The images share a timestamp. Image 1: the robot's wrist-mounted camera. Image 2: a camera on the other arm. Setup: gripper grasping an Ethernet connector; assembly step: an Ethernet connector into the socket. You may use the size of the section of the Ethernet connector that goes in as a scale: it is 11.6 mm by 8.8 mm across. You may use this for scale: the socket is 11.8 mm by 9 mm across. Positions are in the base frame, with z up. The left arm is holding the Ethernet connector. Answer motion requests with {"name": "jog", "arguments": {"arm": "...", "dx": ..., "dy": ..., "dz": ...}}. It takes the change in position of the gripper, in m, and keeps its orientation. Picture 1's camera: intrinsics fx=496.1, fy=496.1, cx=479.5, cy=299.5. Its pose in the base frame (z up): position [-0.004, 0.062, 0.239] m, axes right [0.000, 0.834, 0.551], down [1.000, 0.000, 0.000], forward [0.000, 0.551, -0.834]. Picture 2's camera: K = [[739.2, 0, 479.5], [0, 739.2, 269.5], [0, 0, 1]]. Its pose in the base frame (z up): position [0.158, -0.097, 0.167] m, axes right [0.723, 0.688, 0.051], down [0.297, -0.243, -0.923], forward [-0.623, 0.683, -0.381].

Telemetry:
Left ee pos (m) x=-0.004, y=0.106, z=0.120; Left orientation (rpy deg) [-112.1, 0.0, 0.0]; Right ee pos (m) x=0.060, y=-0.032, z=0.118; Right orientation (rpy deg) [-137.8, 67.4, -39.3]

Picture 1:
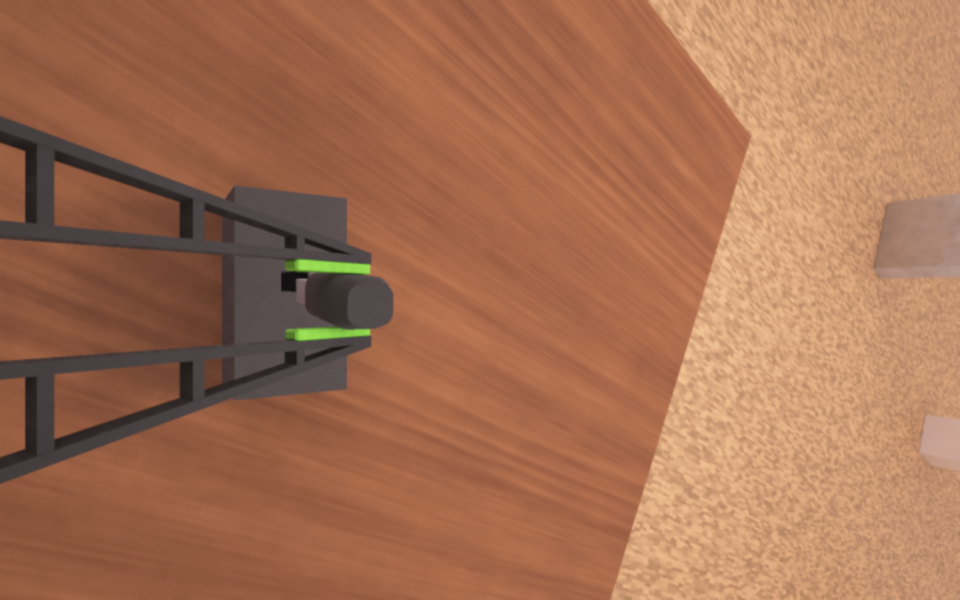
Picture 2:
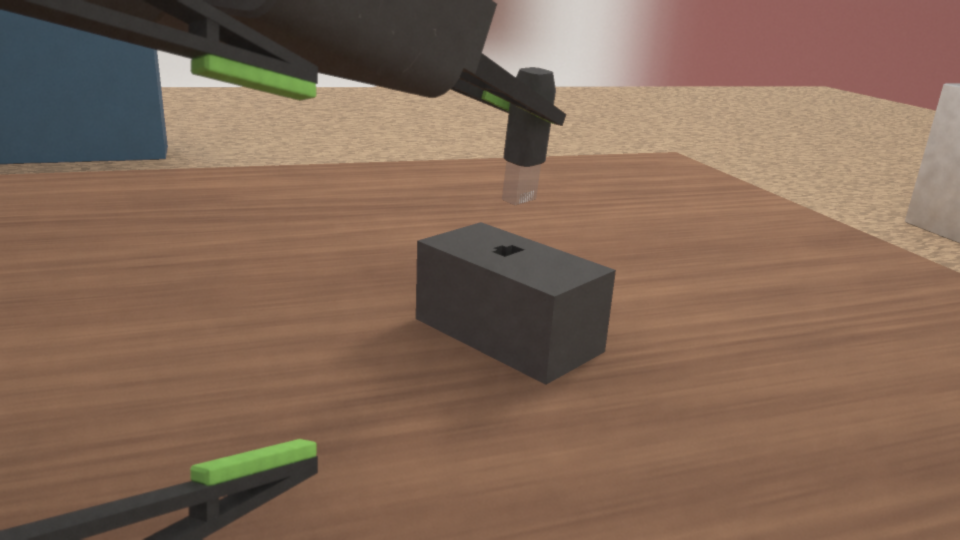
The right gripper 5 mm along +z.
{"name": "jog", "arguments": {"arm": "right", "dx": 0.000, "dy": 0.000, "dz": 0.005}}
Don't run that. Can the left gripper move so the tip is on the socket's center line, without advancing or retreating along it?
{"name": "jog", "arguments": {"arm": "left", "dx": -0.003, "dy": 0.000, "dz": 0.000}}
